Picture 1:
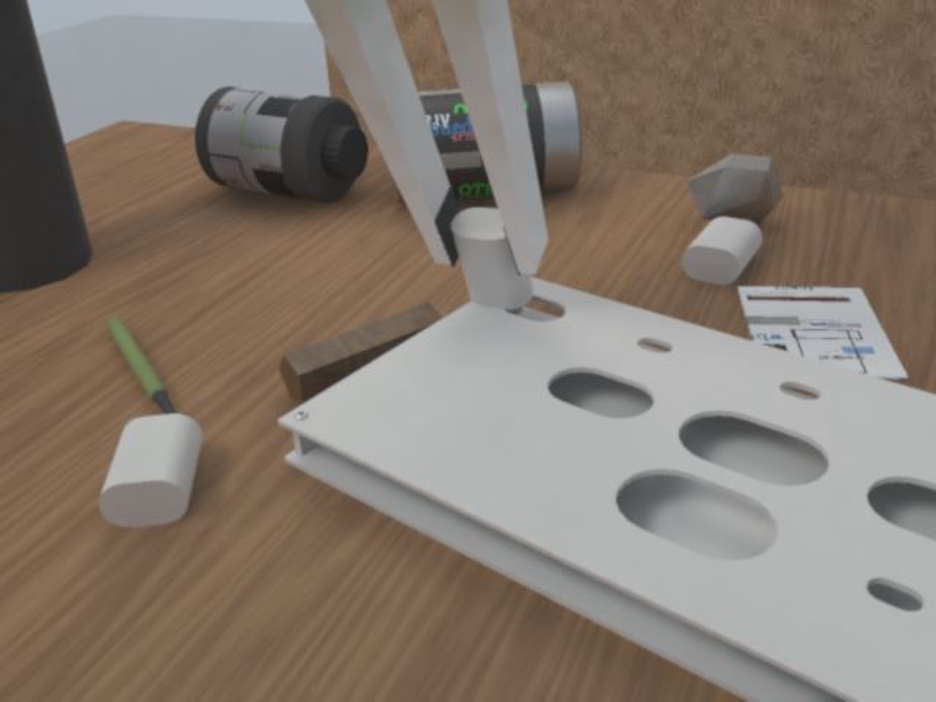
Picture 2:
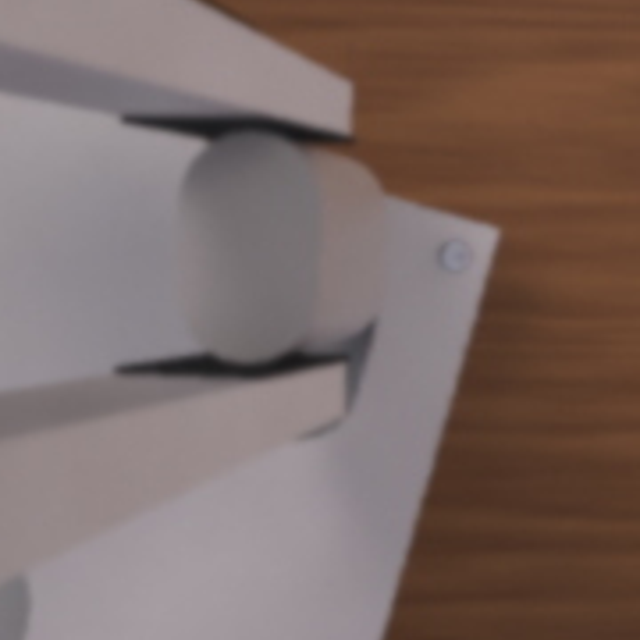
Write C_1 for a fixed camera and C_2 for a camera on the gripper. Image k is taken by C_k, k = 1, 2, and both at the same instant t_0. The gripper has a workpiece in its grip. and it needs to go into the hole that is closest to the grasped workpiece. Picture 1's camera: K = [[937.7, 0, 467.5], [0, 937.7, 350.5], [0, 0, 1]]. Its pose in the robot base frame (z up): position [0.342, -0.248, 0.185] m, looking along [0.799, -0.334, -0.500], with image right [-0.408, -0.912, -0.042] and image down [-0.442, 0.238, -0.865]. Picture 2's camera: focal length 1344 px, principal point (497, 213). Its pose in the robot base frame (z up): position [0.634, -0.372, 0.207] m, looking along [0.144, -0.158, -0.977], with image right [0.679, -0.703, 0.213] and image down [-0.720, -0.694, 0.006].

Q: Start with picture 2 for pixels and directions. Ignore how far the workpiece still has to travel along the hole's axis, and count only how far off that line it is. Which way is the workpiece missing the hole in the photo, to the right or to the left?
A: It's missing it to the right.
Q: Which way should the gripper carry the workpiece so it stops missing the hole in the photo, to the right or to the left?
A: It should carry it to the left.
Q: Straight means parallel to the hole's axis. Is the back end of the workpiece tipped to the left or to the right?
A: left
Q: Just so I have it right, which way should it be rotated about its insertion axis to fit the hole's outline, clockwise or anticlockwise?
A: Clockwise
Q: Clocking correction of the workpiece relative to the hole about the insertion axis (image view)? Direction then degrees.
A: CW 15 deg
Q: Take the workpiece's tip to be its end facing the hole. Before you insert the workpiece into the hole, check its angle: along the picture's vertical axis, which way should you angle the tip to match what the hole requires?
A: Up
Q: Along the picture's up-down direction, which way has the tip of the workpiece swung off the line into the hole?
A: Downward
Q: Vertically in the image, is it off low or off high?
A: High
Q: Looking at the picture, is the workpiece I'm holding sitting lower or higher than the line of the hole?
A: higher
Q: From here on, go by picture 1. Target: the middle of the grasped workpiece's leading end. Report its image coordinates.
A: (501, 292)
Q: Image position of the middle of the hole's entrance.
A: (533, 307)
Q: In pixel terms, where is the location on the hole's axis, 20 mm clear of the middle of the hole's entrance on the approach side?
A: (533, 260)
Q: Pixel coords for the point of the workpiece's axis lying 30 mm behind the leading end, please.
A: (487, 235)
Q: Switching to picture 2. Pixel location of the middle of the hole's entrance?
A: (305, 348)
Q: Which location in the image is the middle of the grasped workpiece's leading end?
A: (327, 248)
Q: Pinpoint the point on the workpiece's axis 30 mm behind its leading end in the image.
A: (263, 247)
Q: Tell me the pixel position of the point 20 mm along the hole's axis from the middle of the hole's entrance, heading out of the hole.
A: (317, 364)
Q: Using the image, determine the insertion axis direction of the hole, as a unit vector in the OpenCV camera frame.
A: [-0.21, -0.01, 0.98]
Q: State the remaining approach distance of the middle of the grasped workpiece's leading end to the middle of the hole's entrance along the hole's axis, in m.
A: 0.0031 m
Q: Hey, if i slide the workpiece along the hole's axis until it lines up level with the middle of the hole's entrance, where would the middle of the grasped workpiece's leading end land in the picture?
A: (325, 247)
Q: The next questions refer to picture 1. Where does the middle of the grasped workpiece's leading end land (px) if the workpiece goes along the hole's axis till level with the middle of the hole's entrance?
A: (501, 299)
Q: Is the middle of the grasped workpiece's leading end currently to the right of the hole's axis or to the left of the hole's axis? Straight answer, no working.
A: Left
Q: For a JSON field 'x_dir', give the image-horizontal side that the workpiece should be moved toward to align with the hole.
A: right
